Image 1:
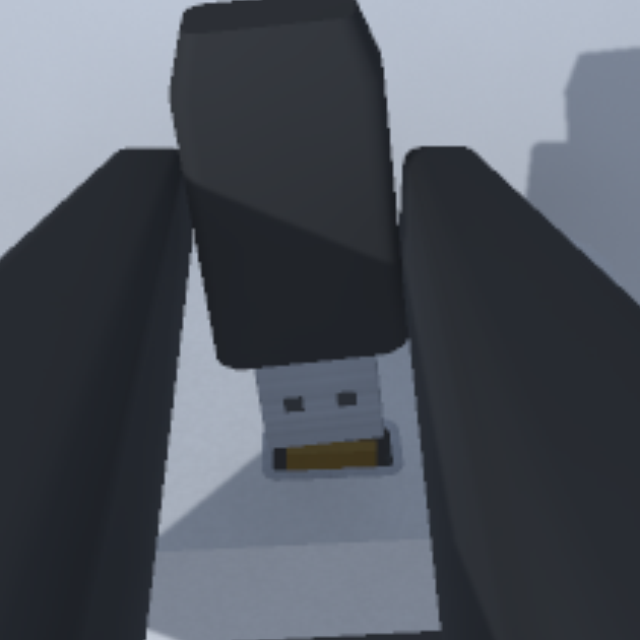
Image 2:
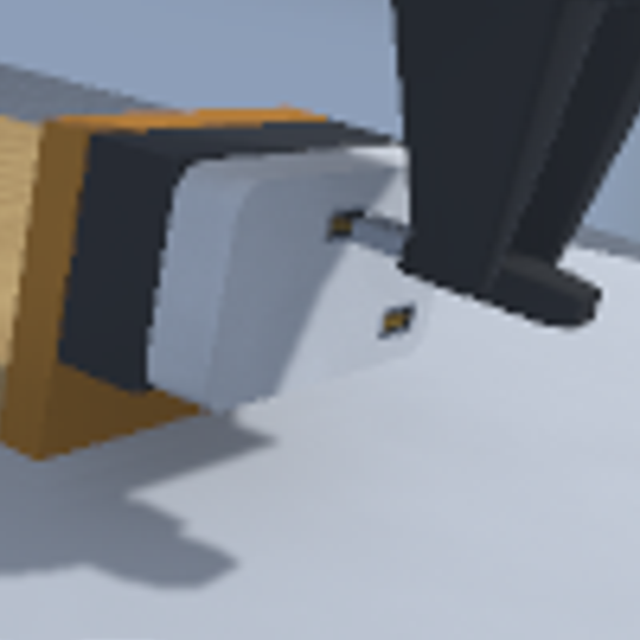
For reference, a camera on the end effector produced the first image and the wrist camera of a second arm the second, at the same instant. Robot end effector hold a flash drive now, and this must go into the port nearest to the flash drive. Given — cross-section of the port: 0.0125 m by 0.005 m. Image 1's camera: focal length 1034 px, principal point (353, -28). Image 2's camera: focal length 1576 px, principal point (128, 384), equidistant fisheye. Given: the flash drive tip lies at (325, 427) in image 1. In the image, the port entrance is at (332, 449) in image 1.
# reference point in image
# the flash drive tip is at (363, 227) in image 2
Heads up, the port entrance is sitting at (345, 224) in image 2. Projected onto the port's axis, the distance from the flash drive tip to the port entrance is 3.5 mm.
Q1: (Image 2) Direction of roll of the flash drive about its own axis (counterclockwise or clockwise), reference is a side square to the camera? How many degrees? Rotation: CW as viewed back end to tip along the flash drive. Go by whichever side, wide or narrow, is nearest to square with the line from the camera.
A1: Can't tell exactly from this view: probably between 24° clockwise and 25° counterclockwise. I'd look again from closer, or from another side.

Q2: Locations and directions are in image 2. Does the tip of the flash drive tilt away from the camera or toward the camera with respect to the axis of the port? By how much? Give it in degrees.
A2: 7° toward

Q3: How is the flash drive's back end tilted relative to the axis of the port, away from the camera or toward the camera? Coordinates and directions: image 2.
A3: Away

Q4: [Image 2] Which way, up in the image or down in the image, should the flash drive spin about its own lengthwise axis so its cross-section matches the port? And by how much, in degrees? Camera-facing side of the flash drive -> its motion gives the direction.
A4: 1° down

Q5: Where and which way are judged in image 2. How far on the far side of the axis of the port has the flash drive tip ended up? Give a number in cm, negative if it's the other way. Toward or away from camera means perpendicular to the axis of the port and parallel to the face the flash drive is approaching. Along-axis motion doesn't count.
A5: 0.06

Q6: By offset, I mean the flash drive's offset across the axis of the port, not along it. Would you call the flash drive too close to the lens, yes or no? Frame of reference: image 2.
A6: No

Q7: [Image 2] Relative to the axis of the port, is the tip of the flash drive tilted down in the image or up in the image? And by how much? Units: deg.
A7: 1° up

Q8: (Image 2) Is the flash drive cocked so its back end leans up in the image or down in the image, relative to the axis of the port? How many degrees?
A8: 1° down

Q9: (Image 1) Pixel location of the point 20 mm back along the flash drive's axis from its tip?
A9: (303, 269)

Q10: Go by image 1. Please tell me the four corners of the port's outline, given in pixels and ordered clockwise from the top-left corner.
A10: (272, 432), (388, 427), (393, 466), (272, 471)

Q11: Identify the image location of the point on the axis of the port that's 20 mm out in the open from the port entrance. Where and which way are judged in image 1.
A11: (335, 301)

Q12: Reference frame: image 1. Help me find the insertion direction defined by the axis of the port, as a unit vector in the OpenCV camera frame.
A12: [-0.03, 0.91, 0.42]

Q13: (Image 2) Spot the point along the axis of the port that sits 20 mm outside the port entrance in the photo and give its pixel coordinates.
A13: (434, 253)

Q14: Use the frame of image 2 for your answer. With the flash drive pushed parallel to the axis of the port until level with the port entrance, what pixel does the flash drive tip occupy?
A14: (348, 222)

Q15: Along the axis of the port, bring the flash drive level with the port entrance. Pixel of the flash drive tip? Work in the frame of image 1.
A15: (325, 451)
